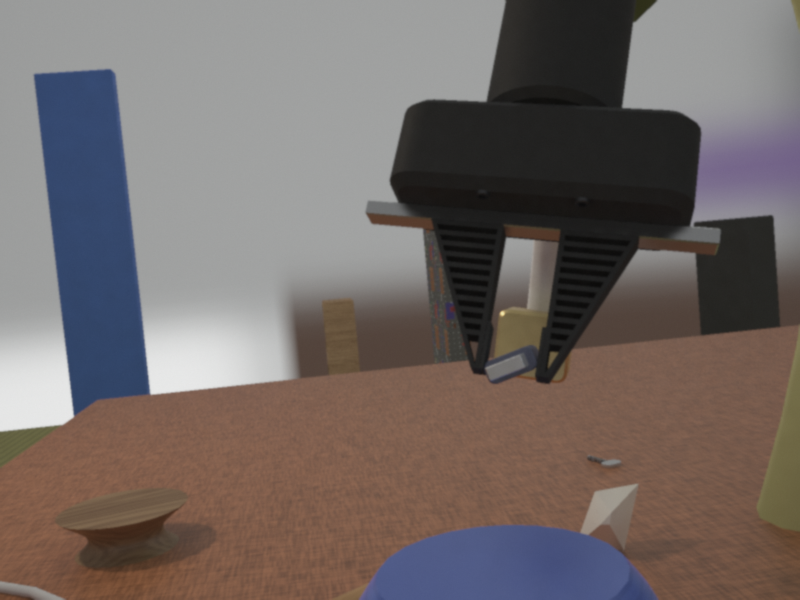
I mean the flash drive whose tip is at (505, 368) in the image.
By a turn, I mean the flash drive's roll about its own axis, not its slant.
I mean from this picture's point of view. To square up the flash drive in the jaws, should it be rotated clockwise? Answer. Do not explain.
Yes
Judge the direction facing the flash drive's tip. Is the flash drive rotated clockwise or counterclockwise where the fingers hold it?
Counterclockwise
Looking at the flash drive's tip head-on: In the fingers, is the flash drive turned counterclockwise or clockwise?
Counterclockwise
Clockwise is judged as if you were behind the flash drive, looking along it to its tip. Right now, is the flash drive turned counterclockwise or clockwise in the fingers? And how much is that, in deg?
28.8 degrees clockwise
